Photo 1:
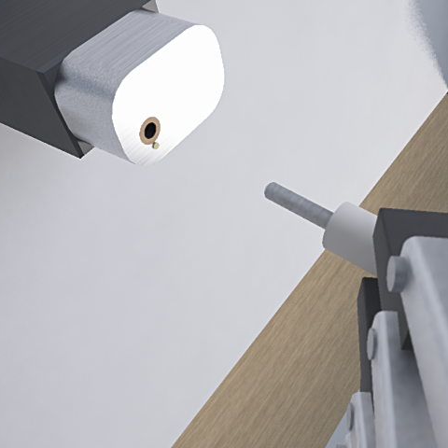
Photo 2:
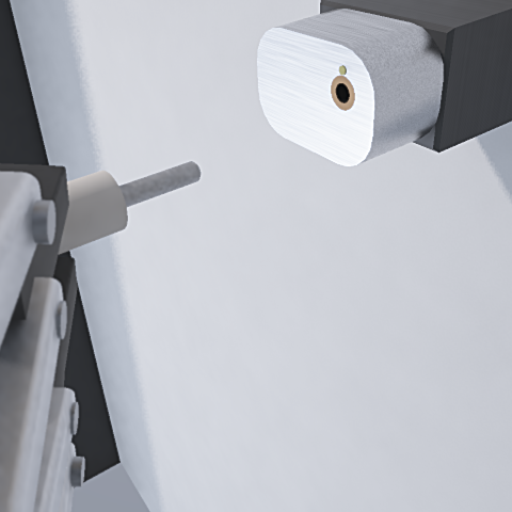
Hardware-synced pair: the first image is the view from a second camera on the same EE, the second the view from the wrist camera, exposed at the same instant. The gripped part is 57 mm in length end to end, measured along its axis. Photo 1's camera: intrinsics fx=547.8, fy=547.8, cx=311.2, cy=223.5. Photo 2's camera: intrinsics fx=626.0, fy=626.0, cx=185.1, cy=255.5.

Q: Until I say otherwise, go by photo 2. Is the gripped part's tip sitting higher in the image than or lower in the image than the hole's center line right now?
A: lower
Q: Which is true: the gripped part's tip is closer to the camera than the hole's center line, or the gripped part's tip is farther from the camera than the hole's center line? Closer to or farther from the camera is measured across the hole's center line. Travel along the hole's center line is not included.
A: closer
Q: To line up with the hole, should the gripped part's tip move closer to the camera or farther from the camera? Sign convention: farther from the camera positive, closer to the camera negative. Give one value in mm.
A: 3
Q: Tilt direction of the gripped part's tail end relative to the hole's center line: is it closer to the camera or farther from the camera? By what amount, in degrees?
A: closer, 4.9 degrees
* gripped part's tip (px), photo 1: [268, 188]
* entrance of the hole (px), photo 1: [150, 130]
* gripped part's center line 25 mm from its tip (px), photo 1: [365, 240]
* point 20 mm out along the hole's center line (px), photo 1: [212, 155]
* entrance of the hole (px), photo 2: [342, 93]
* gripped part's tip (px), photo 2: [196, 170]
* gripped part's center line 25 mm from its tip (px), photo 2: [75, 213]
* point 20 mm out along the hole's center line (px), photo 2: [266, 120]
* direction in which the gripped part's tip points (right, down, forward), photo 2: [0.83, -0.35, 0.44]
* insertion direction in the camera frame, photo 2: [0.86, -0.37, 0.36]
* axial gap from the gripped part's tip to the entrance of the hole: 40 mm
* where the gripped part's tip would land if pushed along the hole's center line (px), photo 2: [358, 109]
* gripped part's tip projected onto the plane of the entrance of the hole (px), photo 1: [134, 134]
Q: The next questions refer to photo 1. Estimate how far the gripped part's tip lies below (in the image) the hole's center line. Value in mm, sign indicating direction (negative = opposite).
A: 2
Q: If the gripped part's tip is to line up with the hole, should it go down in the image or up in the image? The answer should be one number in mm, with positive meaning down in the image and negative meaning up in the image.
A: -2
